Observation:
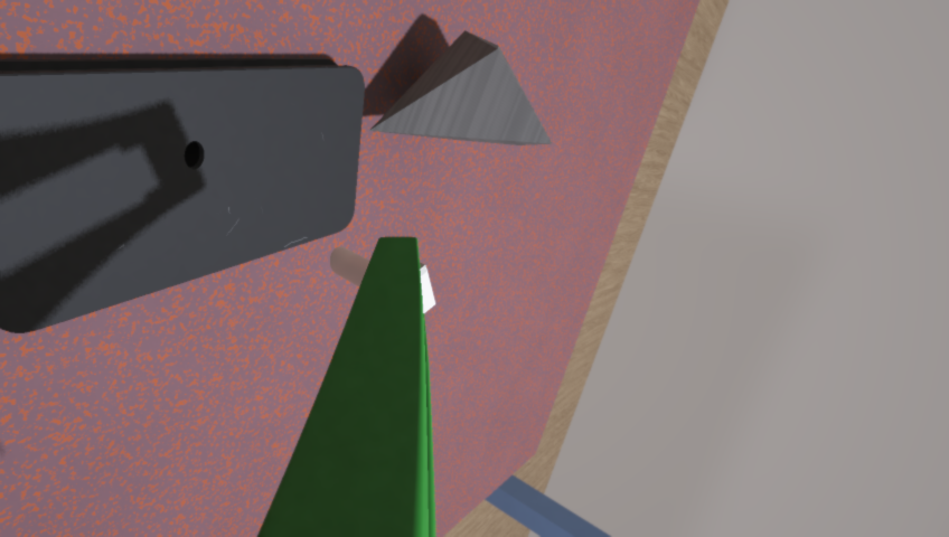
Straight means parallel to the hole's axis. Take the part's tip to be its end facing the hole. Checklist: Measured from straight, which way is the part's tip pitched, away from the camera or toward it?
The tip is pitched 10° away from the camera.
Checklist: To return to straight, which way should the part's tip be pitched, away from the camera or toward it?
The tip should be pitched 10° toward the camera.
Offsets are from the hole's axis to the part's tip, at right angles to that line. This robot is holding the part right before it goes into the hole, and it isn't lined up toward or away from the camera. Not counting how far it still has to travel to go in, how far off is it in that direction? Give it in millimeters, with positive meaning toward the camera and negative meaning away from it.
-3.8 mm
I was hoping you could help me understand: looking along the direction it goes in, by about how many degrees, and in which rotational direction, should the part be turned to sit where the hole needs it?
21° clockwise
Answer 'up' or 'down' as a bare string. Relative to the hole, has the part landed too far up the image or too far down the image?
down
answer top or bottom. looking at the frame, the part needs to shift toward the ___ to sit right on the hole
top
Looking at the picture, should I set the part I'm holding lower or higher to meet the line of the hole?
higher
